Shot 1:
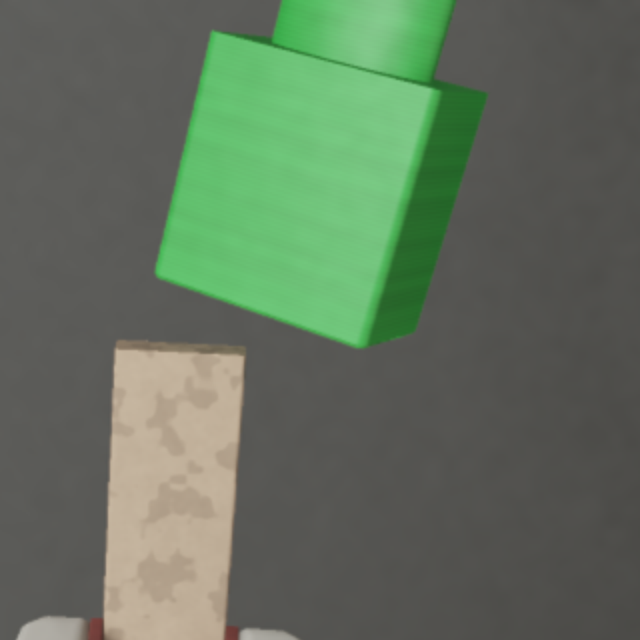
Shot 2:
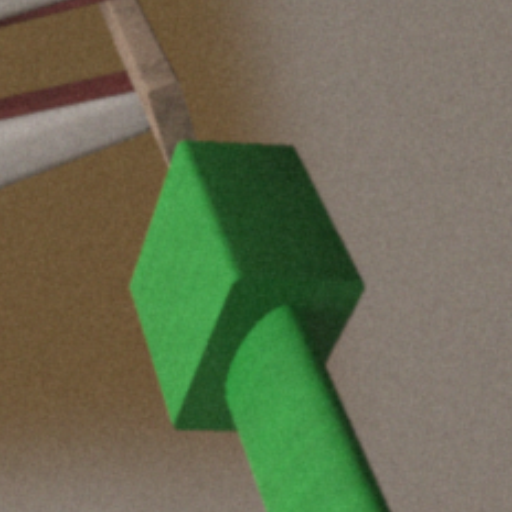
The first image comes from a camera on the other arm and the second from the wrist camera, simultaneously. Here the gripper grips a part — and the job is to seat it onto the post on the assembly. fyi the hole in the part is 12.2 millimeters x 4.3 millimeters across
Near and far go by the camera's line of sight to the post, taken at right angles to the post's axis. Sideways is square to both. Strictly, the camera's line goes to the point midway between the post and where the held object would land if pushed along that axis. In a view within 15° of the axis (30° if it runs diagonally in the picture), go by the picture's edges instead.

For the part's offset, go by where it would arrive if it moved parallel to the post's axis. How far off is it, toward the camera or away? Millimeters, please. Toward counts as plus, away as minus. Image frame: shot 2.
-9 mm
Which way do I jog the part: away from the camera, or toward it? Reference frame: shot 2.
toward
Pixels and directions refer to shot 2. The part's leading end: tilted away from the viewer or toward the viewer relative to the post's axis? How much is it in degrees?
Toward, 10 degrees
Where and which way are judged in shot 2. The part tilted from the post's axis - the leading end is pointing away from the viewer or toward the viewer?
Toward
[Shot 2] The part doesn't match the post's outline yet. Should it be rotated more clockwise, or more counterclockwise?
It should be rotated more counterclockwise.
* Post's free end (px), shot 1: (180, 347)
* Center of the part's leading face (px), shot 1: (284, 305)
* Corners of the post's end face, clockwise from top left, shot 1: (117, 340), (245, 346), (246, 355), (114, 349)
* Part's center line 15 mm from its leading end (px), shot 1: (331, 130)
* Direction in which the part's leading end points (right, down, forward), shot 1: [-0.20, 0.90, 0.38]
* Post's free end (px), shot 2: (177, 133)
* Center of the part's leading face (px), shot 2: (208, 220)
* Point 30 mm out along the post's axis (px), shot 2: (250, 290)
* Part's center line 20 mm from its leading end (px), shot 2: (262, 356)
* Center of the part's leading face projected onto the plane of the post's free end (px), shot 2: (199, 200)
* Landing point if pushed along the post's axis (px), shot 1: (280, 352)
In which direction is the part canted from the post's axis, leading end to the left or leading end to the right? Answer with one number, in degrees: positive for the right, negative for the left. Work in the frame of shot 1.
-10
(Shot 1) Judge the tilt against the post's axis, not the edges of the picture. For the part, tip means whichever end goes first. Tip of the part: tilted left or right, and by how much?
Left by 10°
